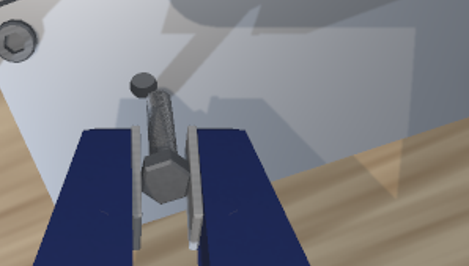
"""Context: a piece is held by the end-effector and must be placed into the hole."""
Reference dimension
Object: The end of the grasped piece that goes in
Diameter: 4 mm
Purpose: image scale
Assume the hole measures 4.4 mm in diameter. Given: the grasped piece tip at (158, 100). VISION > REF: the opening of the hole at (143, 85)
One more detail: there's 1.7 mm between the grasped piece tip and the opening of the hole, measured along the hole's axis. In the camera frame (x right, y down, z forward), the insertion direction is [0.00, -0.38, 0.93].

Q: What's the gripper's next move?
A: Swing the piece's tail end 8 degrees nearer to the camera, pivoting on its tip. Move the piece 2.1 mm to the left and 2.1 mm nearer to the camera. Then guide it straight in.
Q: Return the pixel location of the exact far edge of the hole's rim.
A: (144, 98)
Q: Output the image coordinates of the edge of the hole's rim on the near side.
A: (142, 72)
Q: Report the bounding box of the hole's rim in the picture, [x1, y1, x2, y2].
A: [129, 72, 157, 98]
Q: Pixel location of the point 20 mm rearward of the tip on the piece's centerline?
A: (164, 173)
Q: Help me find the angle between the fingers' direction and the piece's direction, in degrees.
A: 21 degrees
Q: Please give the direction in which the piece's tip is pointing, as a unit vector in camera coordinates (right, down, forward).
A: [0.00, -0.50, 0.87]
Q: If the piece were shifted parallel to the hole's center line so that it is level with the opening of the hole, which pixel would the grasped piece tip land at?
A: (158, 96)
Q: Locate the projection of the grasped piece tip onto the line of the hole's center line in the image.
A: (143, 89)
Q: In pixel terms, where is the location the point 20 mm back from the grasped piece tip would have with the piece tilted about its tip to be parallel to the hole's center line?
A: (165, 155)
